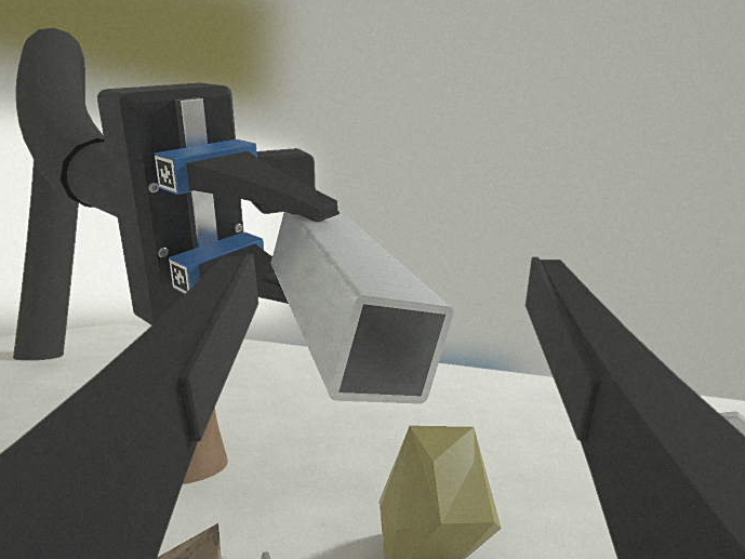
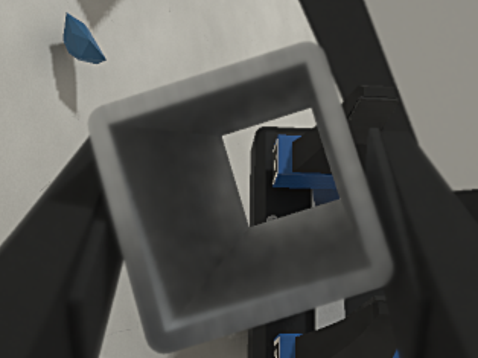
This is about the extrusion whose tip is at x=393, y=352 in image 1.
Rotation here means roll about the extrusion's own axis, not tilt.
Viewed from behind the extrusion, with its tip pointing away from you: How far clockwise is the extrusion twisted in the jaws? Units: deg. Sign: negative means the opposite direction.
-18
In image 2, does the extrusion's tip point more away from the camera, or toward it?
away
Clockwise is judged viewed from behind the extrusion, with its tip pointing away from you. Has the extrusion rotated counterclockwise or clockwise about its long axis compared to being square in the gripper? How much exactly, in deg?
counterclockwise, 18 deg
